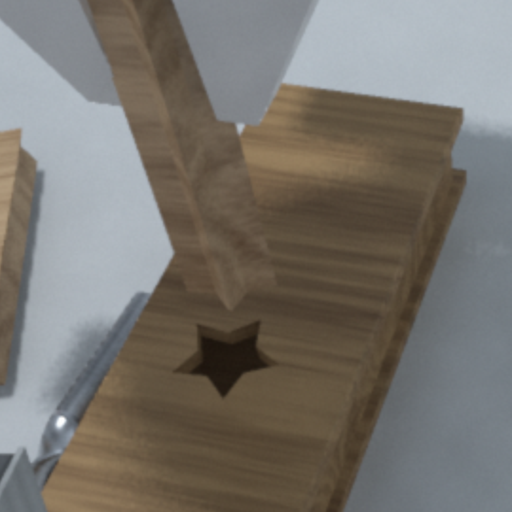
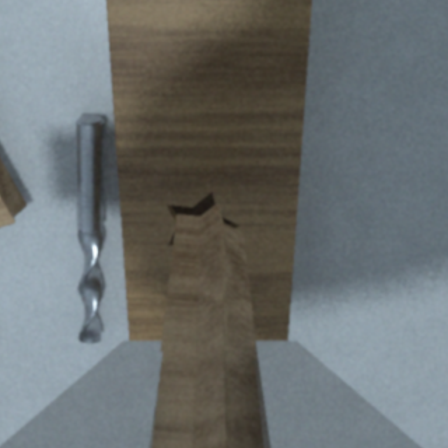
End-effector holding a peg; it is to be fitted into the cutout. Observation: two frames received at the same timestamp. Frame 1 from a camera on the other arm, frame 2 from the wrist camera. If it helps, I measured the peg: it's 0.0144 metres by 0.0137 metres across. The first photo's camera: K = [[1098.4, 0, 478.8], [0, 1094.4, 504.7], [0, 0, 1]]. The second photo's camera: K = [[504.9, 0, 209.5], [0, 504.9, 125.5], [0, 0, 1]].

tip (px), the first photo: (233, 279)
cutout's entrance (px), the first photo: (226, 355)
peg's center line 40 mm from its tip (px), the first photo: (168, 62)
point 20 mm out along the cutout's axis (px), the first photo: (197, 270)
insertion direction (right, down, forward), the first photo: [0.03, 0.54, 0.84]
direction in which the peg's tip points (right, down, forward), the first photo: [0.03, 0.54, 0.84]
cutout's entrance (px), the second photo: (199, 225)
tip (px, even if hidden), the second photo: (206, 231)
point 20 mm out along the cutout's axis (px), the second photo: (197, 279)
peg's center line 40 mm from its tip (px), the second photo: (205, 394)
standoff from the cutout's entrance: 12 mm
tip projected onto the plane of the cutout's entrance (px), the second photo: (207, 203)
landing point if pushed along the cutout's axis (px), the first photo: (249, 330)
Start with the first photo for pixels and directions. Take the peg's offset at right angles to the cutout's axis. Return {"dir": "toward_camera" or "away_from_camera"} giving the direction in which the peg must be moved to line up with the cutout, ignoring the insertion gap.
{"dir": "toward_camera"}
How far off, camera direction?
4 mm too far from the camera.
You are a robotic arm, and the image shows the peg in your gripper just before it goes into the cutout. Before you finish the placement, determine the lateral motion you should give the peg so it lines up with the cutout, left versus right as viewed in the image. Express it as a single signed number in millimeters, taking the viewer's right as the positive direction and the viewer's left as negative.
-5 mm
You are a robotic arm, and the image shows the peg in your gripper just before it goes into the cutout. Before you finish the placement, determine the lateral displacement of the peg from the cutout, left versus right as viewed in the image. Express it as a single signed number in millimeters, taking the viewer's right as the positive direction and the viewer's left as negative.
+5 mm
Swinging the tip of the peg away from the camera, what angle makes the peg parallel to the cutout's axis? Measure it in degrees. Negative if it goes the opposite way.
0
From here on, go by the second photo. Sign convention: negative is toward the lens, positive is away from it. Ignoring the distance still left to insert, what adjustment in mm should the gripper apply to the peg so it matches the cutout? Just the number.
6
